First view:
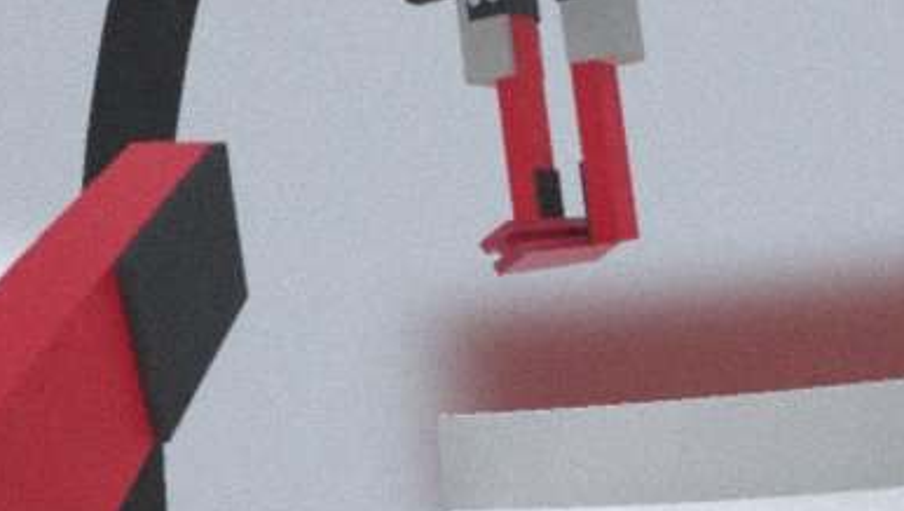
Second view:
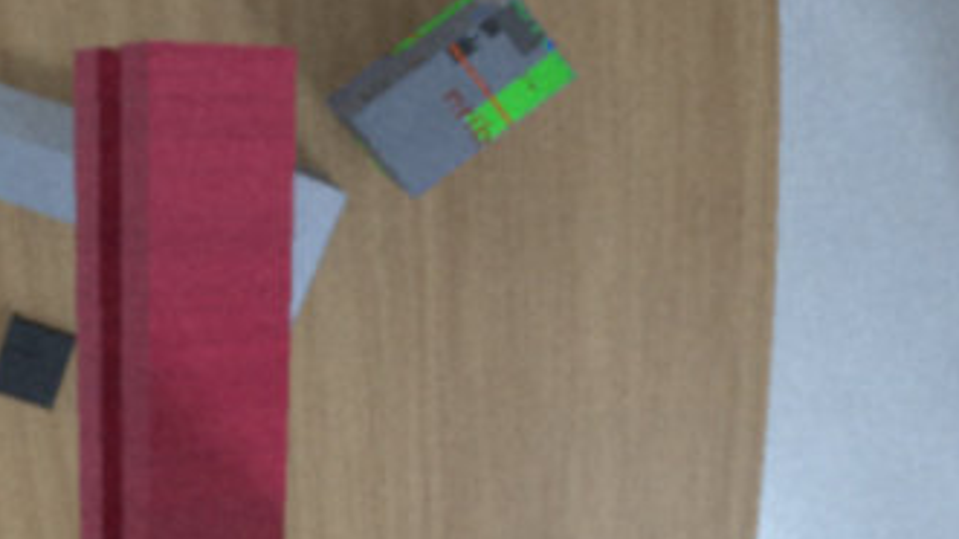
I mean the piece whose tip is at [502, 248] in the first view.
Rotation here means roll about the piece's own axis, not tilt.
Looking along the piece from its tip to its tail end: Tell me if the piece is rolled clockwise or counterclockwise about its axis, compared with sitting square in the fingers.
Counterclockwise
